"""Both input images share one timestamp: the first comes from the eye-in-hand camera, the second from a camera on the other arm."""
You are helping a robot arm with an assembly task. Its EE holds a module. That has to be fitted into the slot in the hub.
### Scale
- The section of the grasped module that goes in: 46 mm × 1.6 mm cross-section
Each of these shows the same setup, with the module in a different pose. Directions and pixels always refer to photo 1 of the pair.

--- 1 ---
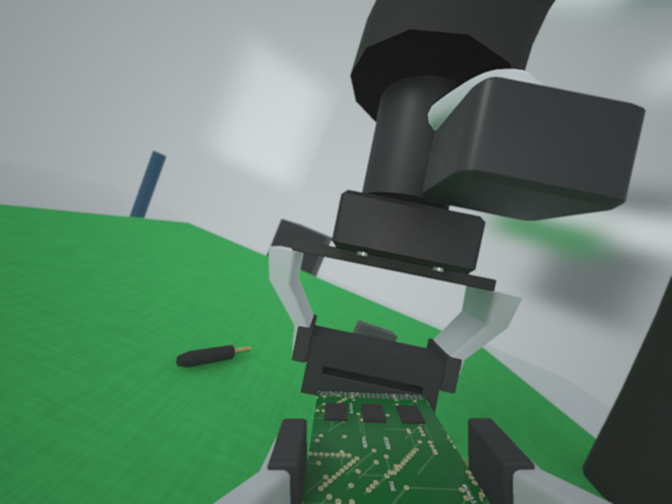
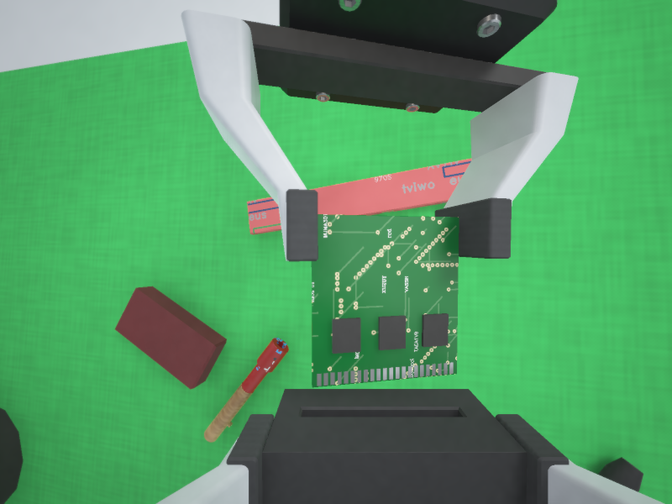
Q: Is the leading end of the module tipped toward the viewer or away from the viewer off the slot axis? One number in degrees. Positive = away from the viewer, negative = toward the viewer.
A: 0

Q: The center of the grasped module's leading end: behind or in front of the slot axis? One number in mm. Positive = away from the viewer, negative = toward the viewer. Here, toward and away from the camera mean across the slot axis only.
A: 0.9

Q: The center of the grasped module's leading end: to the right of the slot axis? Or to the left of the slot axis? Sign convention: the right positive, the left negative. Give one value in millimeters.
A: -2.8

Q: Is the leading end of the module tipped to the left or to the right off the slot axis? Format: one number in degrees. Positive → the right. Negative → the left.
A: 0

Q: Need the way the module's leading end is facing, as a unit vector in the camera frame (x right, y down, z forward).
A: [0.00, 0.01, 1.00]

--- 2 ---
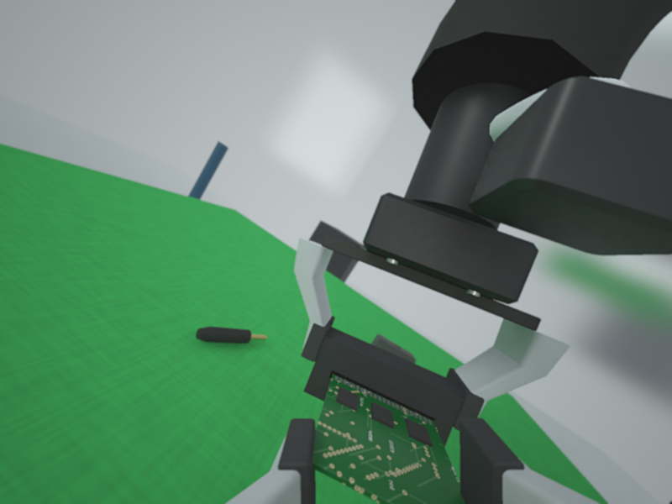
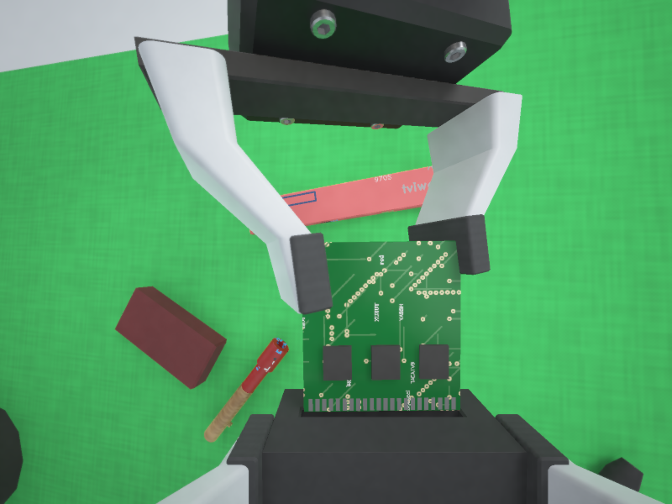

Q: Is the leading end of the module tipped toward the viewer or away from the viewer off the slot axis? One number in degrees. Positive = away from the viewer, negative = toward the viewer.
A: 0

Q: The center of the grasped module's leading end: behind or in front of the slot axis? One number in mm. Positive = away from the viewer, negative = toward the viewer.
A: -0.5

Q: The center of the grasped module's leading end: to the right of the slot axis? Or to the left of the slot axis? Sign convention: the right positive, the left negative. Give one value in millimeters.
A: 0.2

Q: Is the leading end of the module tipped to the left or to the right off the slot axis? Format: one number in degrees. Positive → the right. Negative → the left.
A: -1

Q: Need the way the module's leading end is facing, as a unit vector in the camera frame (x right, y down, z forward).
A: [0.12, 0.05, 0.99]

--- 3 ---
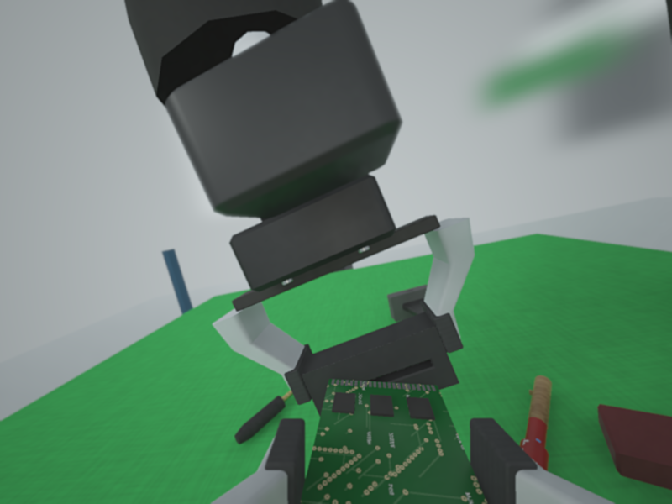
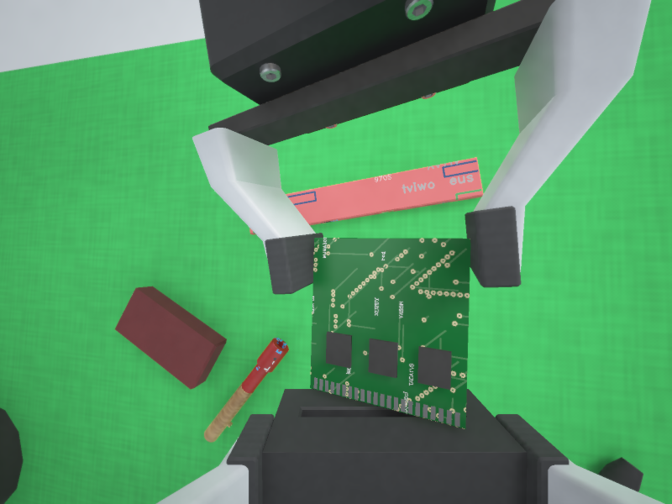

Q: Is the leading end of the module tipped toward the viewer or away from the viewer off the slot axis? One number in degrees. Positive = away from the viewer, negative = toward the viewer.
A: -2

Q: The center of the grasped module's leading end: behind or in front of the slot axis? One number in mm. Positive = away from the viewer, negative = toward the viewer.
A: -0.3

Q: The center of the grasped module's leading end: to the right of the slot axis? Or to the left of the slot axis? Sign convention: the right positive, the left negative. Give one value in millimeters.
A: 0.6

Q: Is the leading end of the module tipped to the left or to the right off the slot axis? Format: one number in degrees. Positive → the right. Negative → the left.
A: 1

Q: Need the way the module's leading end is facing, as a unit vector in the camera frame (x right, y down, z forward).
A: [0.12, -0.12, 0.98]
